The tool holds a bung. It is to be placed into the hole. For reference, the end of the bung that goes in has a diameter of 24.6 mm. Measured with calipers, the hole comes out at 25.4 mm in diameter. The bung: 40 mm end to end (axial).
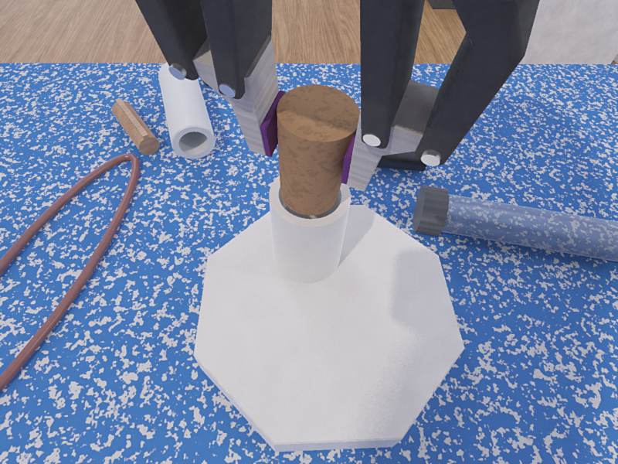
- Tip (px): (309, 191)
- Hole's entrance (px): (310, 194)
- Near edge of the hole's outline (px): (308, 219)
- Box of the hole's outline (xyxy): [278, 171, 341, 219]
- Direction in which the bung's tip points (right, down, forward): [-0.09, 0.55, 0.83]
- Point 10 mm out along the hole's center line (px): (311, 176)
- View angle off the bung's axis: 38°
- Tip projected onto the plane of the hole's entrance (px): (308, 196)
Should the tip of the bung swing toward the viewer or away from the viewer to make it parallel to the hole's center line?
Toward
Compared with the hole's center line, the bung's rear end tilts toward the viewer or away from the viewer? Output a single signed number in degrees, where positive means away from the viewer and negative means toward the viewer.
-4
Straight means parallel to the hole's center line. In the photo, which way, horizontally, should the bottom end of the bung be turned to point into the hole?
Right
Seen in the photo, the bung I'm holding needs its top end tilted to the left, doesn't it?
Yes
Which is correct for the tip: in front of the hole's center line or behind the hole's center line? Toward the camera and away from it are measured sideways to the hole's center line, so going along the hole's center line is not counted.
In front
